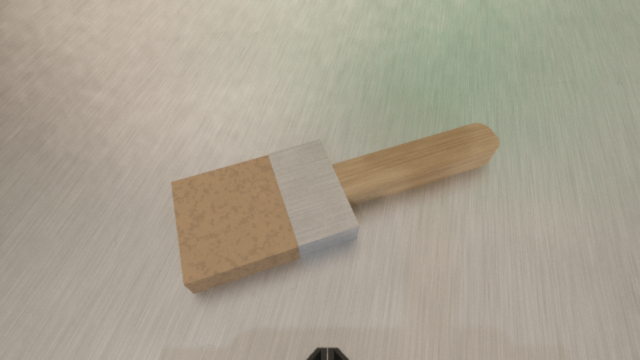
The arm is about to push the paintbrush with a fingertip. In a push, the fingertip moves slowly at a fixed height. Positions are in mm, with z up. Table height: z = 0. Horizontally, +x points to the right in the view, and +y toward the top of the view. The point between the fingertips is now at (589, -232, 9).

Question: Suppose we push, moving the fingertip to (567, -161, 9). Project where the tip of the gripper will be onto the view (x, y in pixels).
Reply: (275, 182)

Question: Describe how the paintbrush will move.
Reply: It slides, and turns clockwise by about 25° (seen from above).
